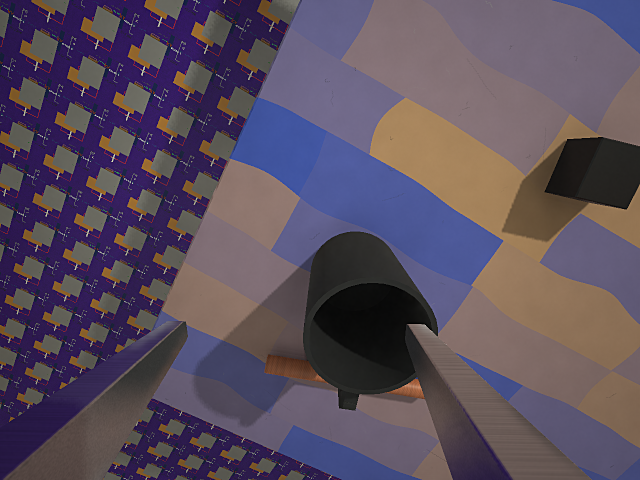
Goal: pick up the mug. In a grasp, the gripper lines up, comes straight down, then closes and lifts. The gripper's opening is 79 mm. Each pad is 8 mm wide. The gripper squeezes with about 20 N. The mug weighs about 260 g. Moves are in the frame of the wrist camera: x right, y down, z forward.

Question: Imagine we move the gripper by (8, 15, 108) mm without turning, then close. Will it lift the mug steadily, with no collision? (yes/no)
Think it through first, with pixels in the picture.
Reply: Open fingertips: (264, 304) and (374, 305)
Their height above the table: 69 mm
Way in: clear.
The fingers overlap it by 36 mm from their tips.
Width at the pads: 5 mm
Once gripped, the pads press on it head-on.
Weight: about 260 g
Center of mass: (357, 301), 39 mm horizontally from the middle of where it's gripped
The pads can hold that.
Answer: yes

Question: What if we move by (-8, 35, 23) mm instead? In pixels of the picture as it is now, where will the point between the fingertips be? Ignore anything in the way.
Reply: (281, 395)

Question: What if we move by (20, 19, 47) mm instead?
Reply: (340, 338)

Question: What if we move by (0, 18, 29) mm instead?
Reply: (300, 350)

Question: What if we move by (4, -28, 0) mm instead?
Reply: (307, 253)
